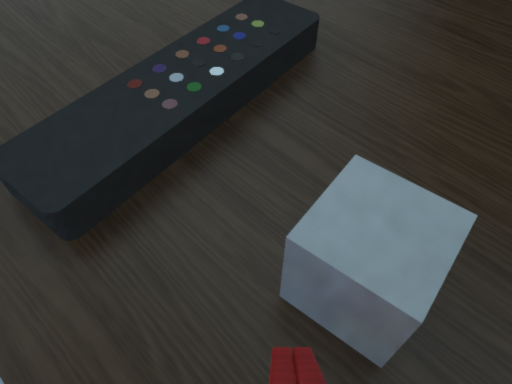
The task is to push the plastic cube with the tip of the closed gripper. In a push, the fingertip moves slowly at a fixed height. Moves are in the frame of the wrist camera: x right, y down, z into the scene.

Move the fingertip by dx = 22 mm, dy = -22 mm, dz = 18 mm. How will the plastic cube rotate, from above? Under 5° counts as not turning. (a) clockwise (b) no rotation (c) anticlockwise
b

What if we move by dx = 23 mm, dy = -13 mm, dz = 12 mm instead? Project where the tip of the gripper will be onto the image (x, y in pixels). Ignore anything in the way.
(362, 315)
